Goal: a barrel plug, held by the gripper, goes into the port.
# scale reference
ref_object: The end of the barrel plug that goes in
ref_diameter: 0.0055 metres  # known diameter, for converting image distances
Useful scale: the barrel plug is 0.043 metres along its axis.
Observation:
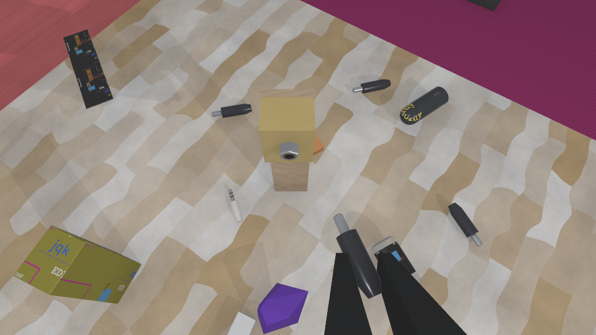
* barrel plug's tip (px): (337, 215)
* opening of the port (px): (289, 156)
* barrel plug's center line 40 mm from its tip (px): (372, 289)
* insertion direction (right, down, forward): [0.00, -0.91, 0.43]
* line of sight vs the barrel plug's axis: 75°
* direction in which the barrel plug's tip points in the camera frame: [-0.37, -0.82, 0.43]

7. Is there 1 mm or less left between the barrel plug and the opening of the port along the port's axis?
no
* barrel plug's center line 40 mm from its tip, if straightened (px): (341, 296)
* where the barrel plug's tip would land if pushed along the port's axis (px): (333, 151)

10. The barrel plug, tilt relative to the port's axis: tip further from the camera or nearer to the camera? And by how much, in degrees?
further, 1°

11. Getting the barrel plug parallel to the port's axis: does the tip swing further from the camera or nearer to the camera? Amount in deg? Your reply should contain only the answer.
nearer, 1°

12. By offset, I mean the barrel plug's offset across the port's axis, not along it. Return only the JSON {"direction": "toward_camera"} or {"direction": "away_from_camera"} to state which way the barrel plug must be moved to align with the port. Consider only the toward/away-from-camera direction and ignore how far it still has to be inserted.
{"direction": "away_from_camera"}

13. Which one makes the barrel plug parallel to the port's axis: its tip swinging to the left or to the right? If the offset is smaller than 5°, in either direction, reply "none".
right
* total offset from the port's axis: 26.6 mm
